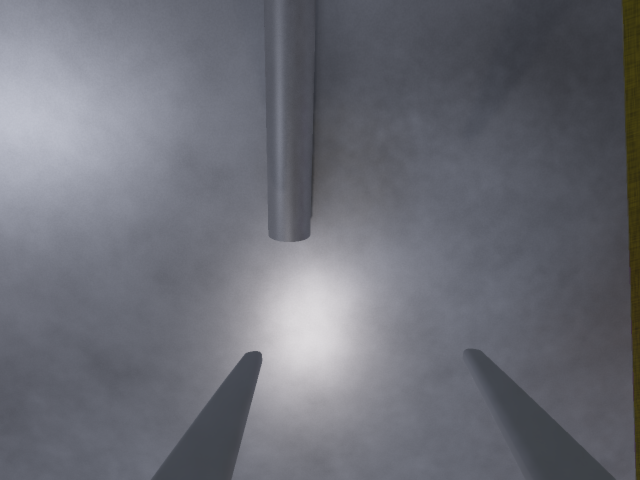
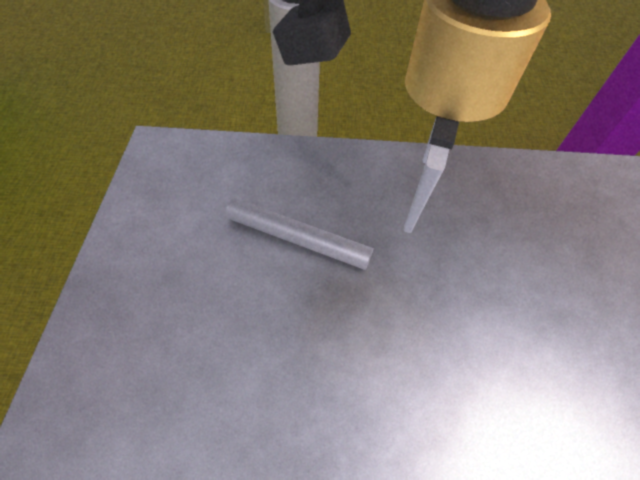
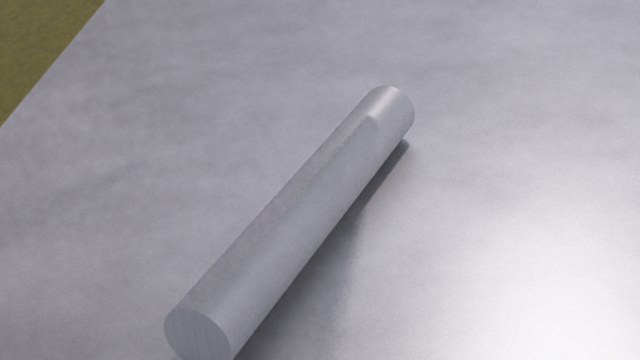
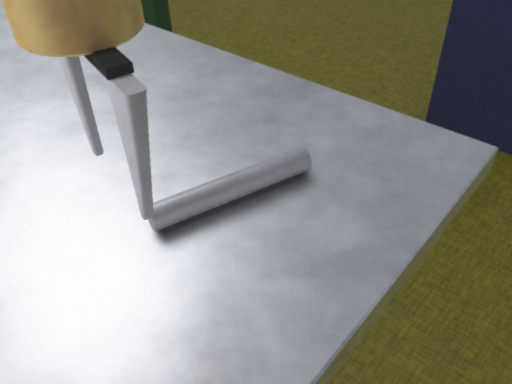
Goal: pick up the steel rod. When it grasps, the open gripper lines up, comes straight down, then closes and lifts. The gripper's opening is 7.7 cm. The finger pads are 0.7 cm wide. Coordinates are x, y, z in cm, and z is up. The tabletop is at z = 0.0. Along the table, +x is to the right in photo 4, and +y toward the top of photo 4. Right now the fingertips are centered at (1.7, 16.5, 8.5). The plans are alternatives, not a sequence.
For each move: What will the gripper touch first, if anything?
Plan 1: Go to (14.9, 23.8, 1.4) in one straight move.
The steel rod
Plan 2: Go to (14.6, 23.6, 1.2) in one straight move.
The steel rod
